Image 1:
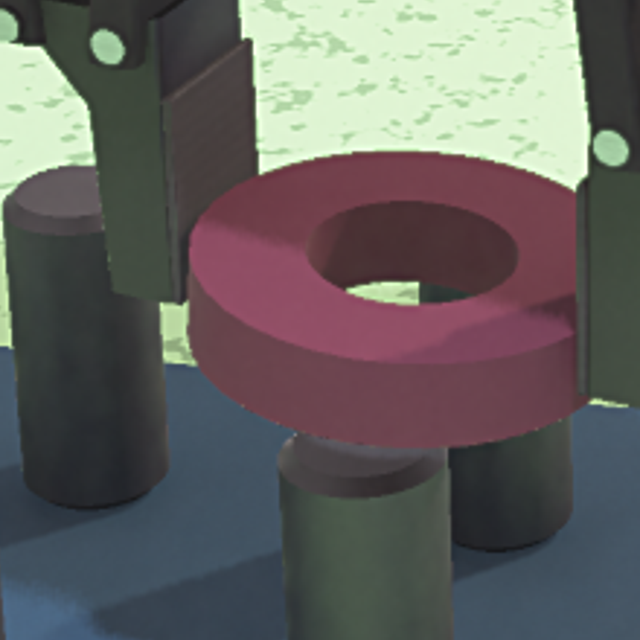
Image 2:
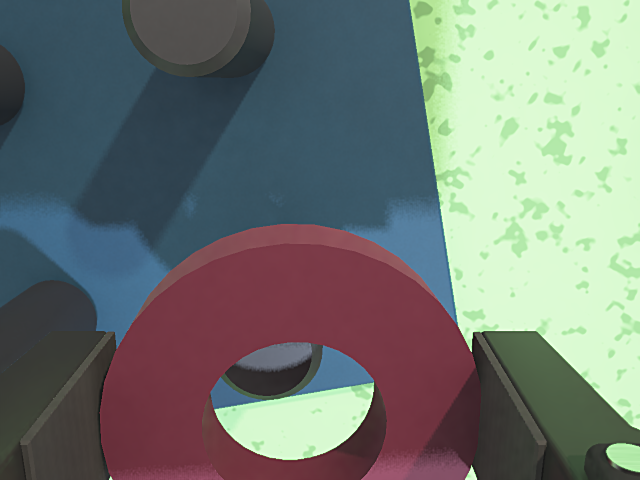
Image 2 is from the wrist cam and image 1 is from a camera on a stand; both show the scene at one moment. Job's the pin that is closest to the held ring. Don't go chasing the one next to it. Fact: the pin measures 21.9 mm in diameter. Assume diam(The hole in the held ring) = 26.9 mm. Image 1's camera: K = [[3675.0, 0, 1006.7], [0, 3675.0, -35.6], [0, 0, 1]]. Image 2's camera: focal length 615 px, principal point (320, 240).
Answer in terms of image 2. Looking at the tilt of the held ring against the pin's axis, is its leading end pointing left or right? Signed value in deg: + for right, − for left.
-5

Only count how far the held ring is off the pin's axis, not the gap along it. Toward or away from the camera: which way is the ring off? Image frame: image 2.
Toward the camera
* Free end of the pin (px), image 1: (362, 442)
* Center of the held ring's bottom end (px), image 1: (408, 333)
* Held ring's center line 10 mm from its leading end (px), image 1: (412, 265)
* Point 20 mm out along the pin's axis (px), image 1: (357, 305)
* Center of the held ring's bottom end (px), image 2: (292, 387)
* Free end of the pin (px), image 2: (265, 353)
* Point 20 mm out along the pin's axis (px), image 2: (252, 407)
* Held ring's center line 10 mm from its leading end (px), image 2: (294, 420)
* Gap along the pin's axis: 16.4 mm
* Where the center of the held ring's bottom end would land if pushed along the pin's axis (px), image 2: (298, 346)
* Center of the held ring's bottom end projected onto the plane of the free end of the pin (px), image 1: (412, 445)
